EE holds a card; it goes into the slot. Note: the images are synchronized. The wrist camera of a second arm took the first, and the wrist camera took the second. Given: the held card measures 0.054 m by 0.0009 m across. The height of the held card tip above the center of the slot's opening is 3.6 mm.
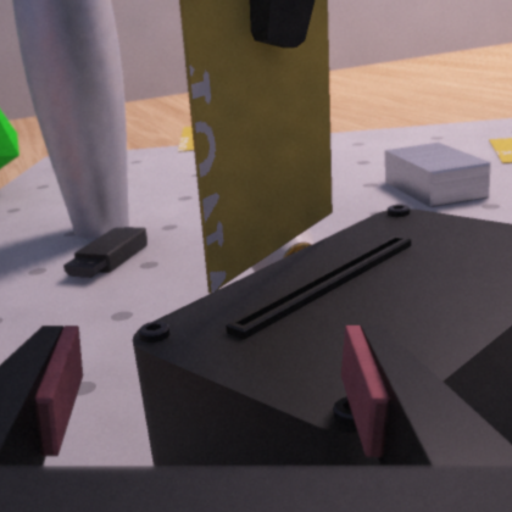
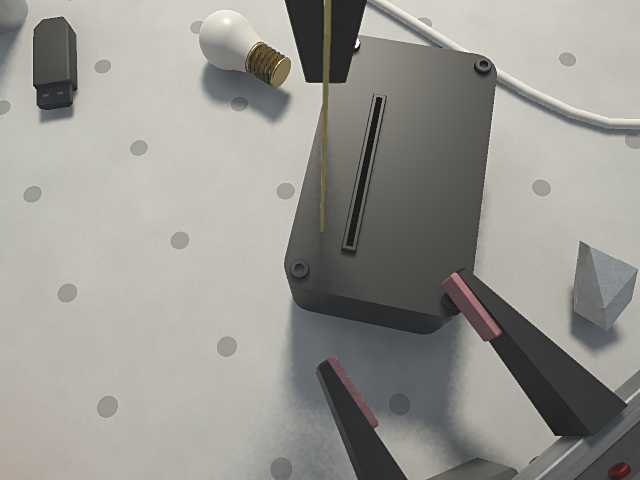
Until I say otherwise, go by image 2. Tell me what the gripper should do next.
Turn the card 11° clockwise, as seen from its top. Shift the card 14.1 mm to the right and 2.3 mm nearer to the camera. Then guide it straight in.
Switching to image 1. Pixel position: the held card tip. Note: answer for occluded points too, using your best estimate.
(277, 248)
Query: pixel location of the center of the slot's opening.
(328, 276)
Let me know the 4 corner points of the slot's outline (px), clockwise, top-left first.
(235, 322), (395, 237), (403, 239), (243, 325)
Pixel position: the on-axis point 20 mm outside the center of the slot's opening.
(323, 185)
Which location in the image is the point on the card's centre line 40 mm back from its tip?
(267, 65)
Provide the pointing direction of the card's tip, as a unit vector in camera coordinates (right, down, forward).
[0.09, 0.91, 0.40]
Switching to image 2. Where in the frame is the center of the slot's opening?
(365, 167)
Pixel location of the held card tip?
(322, 153)
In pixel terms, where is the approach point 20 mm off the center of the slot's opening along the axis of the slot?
(370, 136)
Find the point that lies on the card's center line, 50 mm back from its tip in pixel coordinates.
(325, 48)
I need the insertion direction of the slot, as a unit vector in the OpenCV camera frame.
[0.01, 0.32, 0.95]
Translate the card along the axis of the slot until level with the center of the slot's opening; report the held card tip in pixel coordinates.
(323, 159)
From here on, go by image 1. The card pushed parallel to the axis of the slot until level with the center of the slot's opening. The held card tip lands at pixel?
(279, 263)
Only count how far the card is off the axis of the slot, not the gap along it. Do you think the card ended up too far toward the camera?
No
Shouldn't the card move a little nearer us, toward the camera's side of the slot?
Yes
